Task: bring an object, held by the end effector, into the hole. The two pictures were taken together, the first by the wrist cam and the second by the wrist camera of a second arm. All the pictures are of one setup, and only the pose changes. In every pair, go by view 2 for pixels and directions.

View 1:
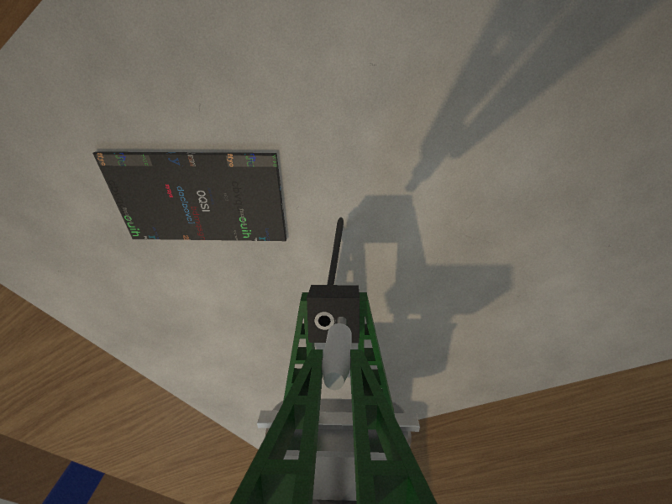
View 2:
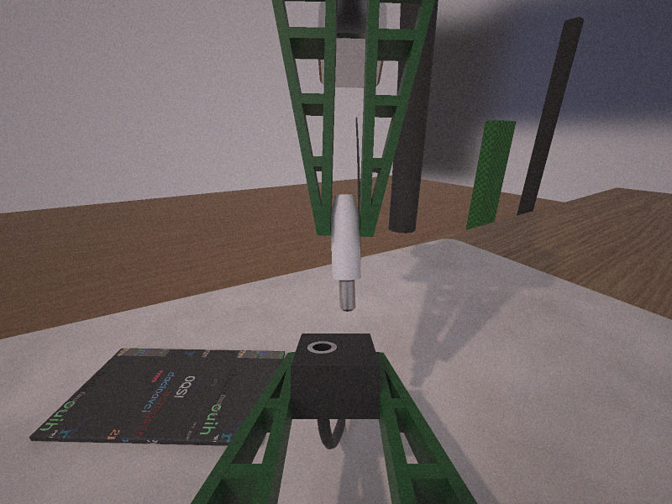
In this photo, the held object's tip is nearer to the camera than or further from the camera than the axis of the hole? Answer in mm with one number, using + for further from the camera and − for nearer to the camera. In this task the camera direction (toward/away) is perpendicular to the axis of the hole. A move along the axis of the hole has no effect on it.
6
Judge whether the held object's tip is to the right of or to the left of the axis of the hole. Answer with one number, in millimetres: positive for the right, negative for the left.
9
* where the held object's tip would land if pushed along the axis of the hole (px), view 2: (347, 340)

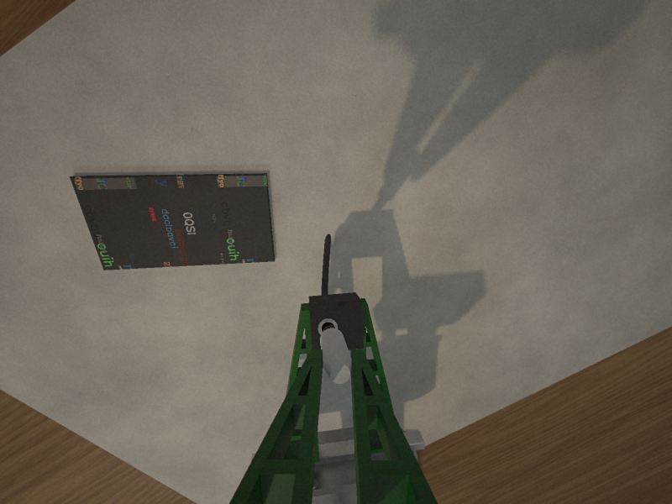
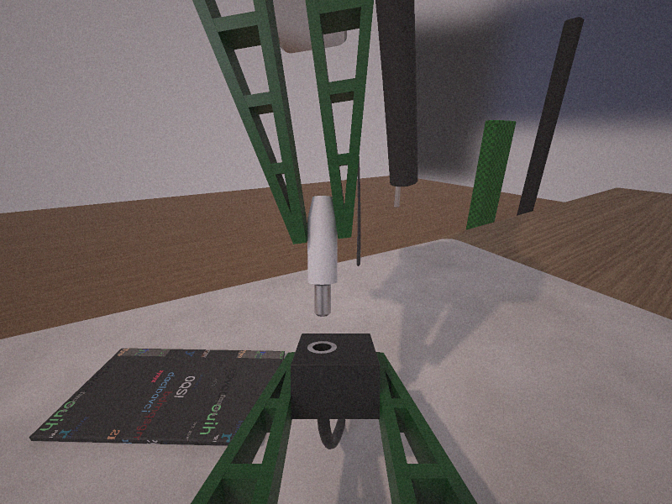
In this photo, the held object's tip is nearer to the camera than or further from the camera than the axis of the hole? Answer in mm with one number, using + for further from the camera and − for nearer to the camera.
3
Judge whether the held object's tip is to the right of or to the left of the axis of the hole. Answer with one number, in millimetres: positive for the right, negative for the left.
0
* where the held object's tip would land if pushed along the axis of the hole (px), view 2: (322, 343)

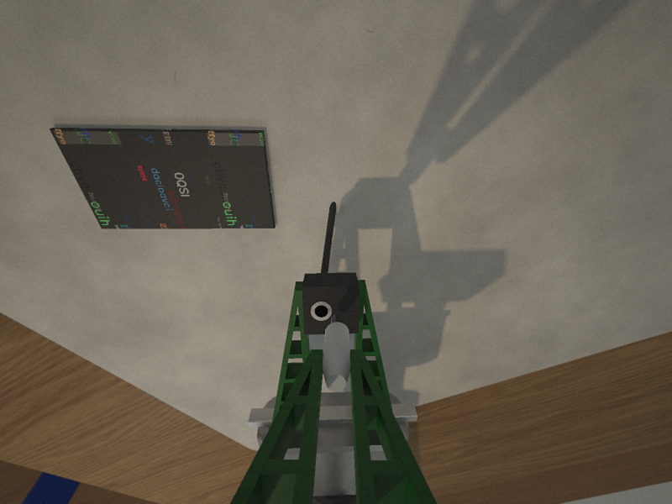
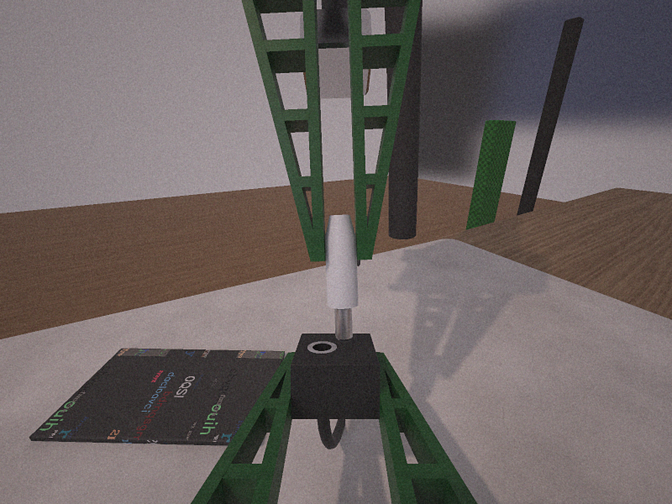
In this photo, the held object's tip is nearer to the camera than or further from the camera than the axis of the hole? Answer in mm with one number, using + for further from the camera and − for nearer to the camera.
-2
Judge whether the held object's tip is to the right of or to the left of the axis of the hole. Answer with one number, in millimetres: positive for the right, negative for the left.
7
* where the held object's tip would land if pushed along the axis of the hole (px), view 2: (344, 349)

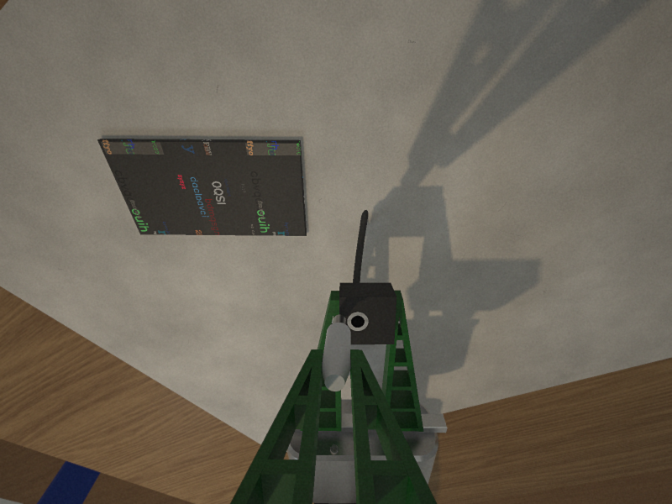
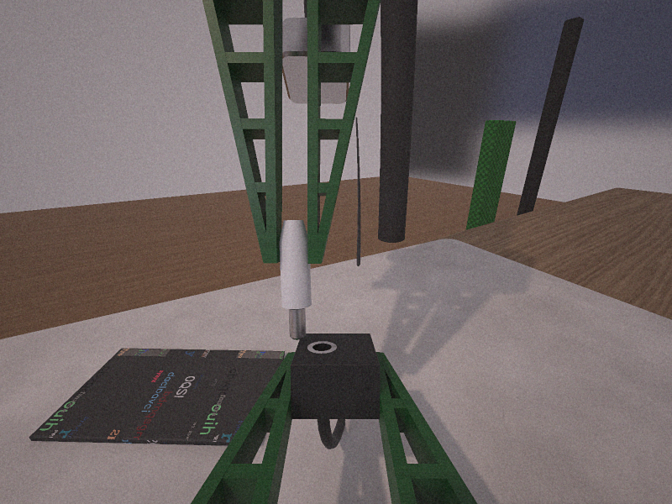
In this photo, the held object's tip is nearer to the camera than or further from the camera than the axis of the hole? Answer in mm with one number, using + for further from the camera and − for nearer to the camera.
3
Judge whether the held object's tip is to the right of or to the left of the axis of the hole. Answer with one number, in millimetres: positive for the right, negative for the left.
-8
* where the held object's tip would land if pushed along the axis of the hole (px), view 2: (298, 344)

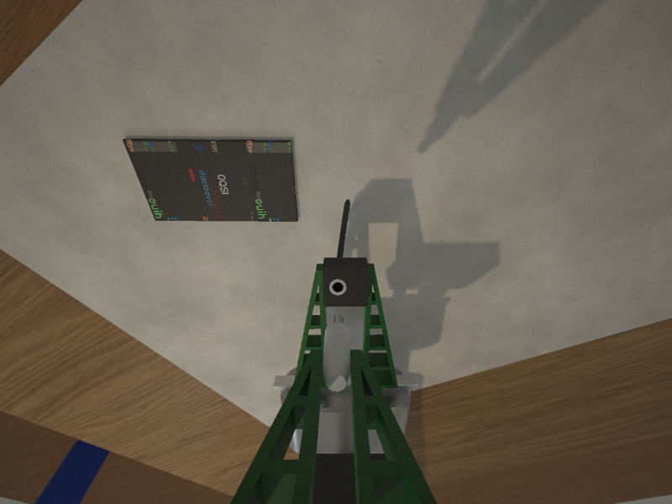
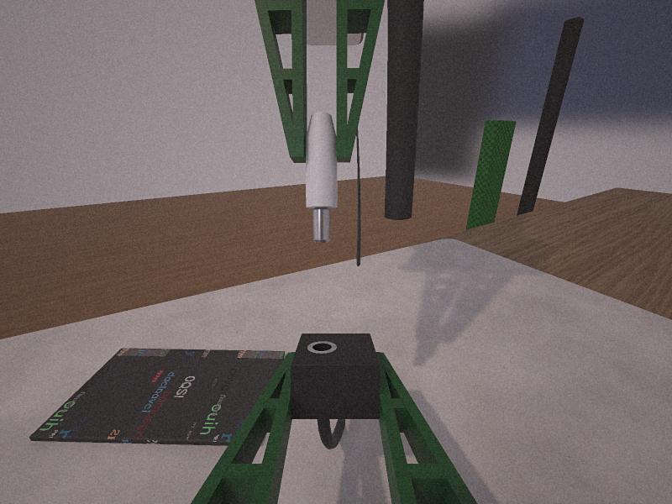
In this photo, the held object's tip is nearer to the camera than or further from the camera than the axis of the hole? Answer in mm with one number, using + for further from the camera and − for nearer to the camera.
0
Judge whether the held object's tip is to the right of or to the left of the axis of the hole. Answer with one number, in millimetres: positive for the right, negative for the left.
0
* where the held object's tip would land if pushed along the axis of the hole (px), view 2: (322, 347)
